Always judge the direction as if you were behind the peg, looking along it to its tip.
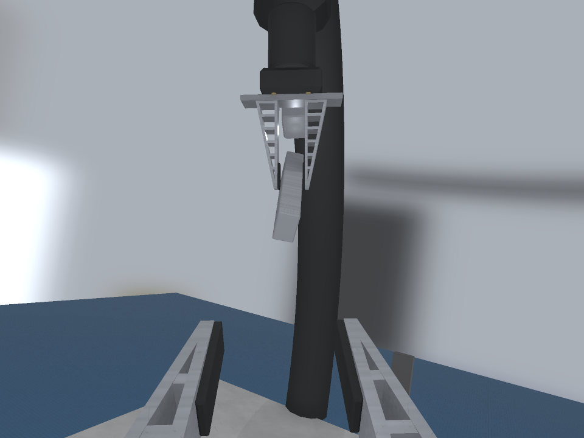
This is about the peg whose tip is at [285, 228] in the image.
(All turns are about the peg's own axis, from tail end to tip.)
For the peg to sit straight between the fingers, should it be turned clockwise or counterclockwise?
Clockwise
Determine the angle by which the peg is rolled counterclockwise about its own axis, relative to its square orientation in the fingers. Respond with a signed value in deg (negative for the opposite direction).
14.1
